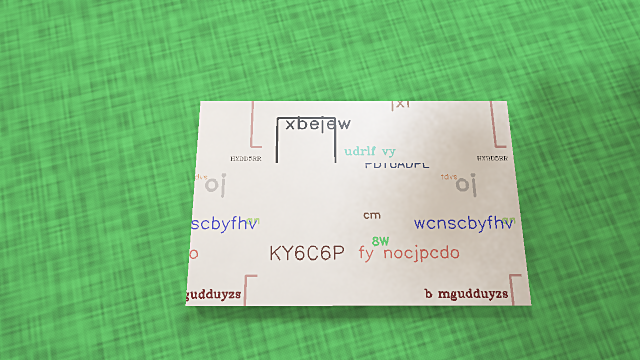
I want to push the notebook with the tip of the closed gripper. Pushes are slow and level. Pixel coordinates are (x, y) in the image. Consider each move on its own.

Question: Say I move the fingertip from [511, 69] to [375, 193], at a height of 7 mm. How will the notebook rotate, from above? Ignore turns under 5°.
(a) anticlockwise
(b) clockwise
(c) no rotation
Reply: b

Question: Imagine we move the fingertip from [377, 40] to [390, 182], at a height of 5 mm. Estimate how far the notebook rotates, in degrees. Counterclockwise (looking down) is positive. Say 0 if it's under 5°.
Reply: -23

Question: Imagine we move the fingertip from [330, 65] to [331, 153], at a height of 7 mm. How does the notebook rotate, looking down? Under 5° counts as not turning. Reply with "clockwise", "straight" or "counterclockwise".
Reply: counterclockwise

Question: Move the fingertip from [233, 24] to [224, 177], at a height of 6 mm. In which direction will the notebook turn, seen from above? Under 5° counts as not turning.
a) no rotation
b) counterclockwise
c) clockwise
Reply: b

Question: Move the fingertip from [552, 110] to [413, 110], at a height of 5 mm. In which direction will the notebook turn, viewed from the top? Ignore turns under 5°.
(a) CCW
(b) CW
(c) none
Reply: a

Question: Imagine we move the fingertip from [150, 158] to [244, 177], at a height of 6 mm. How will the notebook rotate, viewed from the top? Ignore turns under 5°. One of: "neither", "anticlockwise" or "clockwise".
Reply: neither

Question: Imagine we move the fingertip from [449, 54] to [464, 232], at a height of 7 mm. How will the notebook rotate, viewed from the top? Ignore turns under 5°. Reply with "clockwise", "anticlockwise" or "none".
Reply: clockwise
